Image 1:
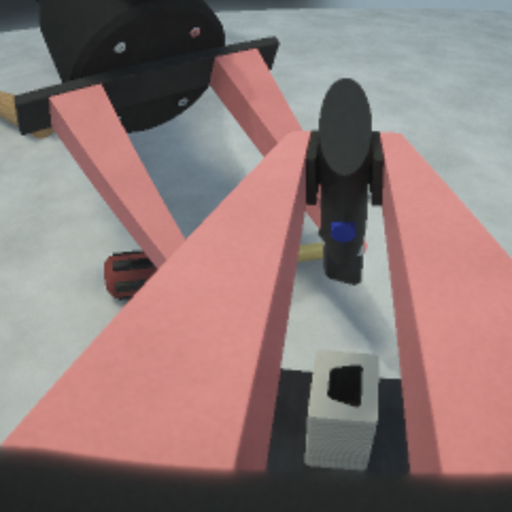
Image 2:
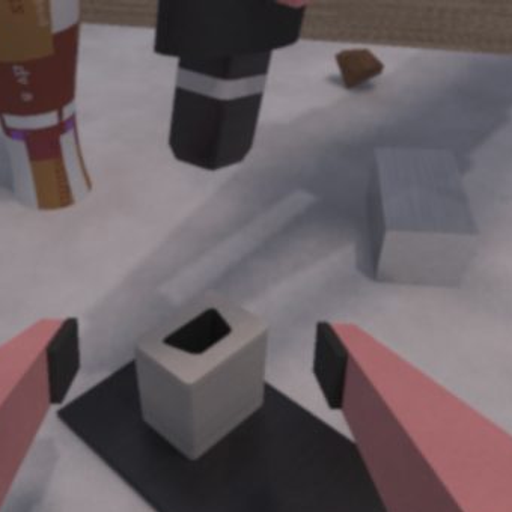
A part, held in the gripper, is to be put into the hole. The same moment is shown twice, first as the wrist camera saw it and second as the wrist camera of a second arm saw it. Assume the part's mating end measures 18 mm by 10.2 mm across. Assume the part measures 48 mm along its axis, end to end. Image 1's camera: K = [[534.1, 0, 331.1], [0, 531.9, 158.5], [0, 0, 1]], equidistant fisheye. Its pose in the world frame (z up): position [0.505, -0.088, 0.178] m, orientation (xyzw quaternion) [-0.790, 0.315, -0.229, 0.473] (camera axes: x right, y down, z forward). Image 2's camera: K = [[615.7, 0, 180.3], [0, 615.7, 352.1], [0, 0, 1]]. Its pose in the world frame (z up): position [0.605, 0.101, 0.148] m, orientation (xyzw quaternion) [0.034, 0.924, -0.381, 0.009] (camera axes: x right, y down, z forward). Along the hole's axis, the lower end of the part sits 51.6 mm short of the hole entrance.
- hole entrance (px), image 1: (345, 384)
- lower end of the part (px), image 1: (342, 264)
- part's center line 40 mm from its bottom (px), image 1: (345, 147)
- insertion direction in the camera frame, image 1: [-0.06, 0.89, 0.45]
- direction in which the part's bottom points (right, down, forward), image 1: [0.00, 0.79, 0.61]
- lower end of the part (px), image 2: (213, 158)
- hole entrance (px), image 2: (201, 333)
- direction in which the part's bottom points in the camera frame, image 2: [-0.13, 0.76, 0.63]
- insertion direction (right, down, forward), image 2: [0.04, 0.70, 0.71]
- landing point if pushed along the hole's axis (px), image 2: (214, 341)
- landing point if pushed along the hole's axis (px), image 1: (331, 382)
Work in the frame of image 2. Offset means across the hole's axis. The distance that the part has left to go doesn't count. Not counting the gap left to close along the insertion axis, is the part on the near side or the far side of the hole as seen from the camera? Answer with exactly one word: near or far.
near
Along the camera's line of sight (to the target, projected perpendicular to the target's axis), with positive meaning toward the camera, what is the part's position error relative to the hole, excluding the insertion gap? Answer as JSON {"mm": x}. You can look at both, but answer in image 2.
{"mm": 3.4}
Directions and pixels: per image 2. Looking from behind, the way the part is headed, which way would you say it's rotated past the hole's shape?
Counterclockwise.
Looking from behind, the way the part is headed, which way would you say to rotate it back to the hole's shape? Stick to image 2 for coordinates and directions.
Clockwise.
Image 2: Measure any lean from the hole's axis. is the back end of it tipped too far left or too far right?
right
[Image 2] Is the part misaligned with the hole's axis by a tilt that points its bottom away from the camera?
no
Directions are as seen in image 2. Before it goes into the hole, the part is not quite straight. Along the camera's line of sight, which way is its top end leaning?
Away from the camera
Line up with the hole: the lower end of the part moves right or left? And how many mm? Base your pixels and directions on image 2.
left, 3.4 mm
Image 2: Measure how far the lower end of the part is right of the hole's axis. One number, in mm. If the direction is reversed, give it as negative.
3.4
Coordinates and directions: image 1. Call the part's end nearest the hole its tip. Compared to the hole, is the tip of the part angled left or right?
Right.
